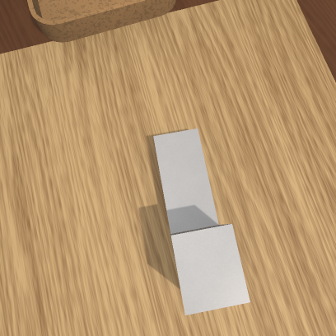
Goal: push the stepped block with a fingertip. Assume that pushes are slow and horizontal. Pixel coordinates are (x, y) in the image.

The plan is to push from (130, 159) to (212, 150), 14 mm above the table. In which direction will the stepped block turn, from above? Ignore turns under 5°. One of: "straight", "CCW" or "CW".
CW

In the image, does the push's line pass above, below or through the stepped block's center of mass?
Above it

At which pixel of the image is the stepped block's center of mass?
(195, 230)

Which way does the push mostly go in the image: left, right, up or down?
right
